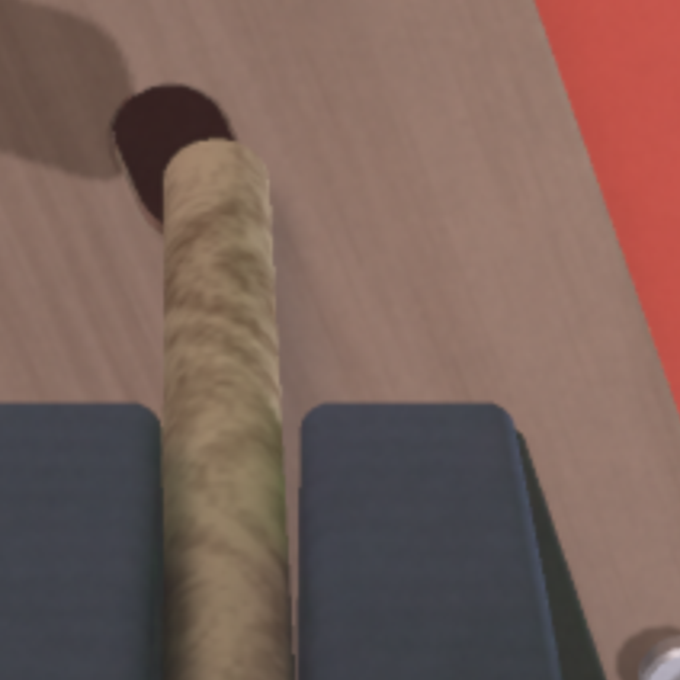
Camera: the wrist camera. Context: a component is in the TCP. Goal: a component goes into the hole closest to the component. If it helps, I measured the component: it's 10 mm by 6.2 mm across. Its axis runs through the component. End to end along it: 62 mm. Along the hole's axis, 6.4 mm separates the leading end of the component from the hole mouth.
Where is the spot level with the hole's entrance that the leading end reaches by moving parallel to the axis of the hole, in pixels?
[216, 159]
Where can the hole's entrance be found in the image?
[181, 166]
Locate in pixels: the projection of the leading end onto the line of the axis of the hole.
[180, 211]
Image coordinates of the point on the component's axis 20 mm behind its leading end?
[221, 417]
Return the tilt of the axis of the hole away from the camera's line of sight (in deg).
24.7
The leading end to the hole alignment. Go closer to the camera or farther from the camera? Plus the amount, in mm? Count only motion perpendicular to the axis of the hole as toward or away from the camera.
0.6 mm farther
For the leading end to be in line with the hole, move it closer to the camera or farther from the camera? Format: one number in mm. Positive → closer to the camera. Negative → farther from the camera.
-0.6
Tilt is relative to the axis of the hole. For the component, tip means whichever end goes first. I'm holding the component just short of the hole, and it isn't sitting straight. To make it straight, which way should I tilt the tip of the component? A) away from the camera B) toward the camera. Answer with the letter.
A
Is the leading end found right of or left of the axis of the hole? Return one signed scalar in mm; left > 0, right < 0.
-2.1
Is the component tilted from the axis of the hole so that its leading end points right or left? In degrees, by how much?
1.4 degrees left
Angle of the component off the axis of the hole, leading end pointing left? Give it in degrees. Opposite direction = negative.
1.4
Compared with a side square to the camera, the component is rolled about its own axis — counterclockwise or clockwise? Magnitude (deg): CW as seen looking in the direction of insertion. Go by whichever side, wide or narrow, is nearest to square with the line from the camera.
1.1 degrees clockwise
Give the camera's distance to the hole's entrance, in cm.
16.2 cm
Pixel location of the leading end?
[216, 203]
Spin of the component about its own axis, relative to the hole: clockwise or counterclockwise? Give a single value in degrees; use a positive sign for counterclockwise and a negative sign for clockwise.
-21.0
